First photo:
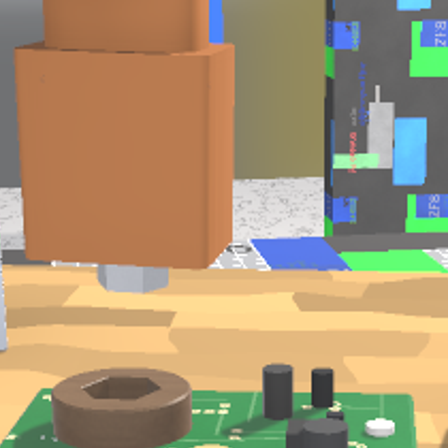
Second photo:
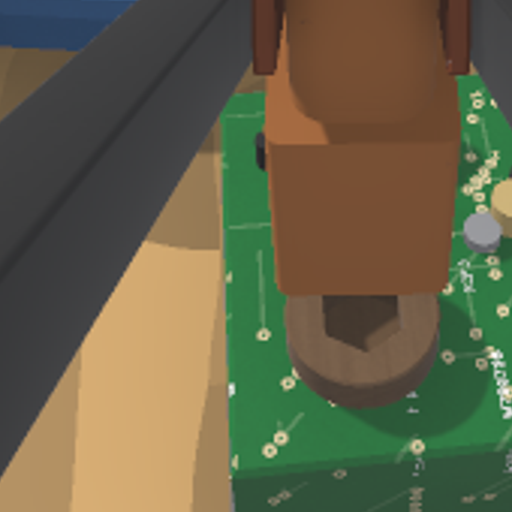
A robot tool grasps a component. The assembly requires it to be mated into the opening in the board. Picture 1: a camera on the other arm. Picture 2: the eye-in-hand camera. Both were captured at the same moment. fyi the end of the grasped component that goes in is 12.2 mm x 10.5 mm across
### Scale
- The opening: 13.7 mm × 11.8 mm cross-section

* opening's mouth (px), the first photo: (121, 387)
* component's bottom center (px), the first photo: (132, 285)
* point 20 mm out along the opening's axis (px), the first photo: (115, 273)
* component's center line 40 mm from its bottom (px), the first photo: (128, 34)
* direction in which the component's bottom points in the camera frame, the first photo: [-0.02, 0.93, 0.36]
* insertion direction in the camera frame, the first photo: [0.00, 0.93, 0.36]
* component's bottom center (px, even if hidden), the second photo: (360, 226)
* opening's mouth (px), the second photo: (362, 310)
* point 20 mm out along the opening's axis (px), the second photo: (363, 236)
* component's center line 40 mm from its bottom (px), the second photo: (361, 38)
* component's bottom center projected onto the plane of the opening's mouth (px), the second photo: (360, 293)
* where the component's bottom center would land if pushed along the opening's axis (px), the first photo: (137, 388)
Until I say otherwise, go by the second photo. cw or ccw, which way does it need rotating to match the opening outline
ccw
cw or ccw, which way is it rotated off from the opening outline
cw
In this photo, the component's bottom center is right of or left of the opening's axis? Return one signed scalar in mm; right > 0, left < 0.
-0.3
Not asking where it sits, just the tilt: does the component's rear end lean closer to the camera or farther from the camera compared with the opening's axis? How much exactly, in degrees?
farther, 1.5°
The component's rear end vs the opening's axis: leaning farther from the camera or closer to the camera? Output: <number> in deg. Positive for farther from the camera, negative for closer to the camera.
1.5
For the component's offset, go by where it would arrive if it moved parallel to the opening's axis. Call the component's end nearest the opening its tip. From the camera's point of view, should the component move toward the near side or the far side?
Toward the near side.
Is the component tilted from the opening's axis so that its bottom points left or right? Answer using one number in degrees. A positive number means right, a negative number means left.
0.1
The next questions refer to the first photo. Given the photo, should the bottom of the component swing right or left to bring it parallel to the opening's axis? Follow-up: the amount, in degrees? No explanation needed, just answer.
right, 1.5°
